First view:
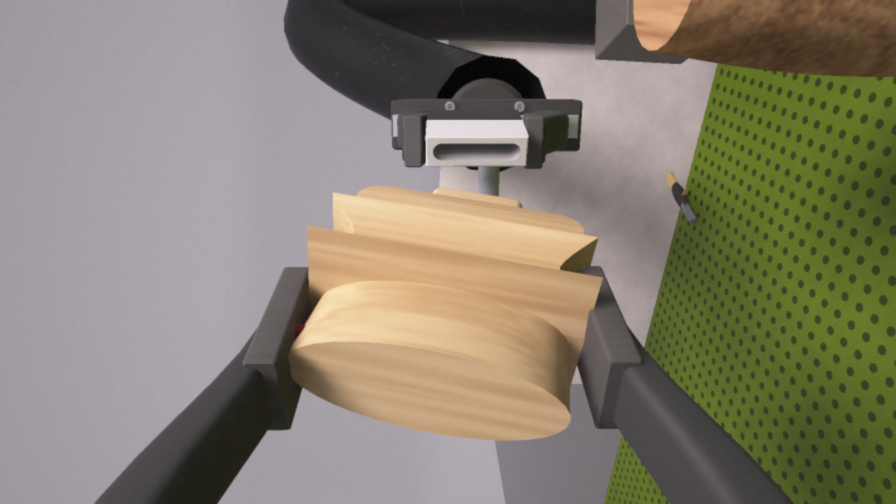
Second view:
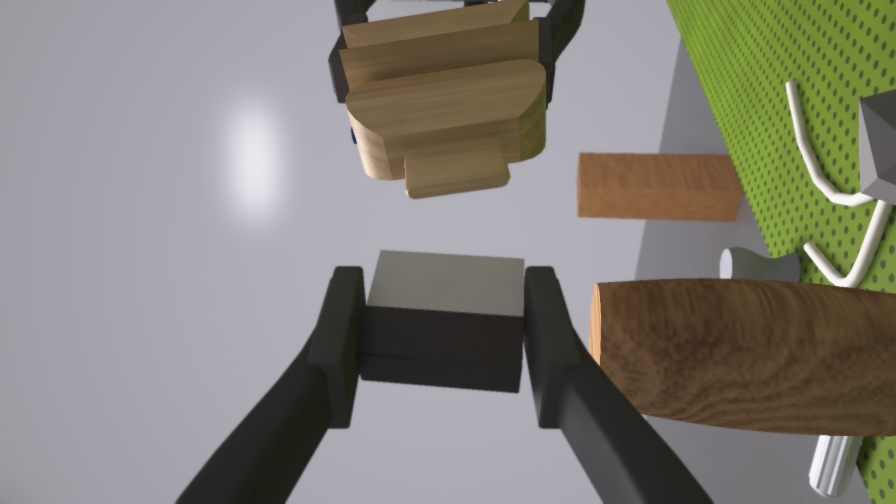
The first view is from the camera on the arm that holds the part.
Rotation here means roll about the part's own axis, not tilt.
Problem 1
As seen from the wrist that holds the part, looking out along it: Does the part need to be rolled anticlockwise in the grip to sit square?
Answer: yes
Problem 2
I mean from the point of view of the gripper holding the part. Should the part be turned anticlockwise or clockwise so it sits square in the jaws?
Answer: anticlockwise
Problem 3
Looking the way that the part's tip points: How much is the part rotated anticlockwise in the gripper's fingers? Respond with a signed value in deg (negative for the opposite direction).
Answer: -5.6
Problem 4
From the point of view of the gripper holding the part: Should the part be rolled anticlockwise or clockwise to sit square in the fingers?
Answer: anticlockwise
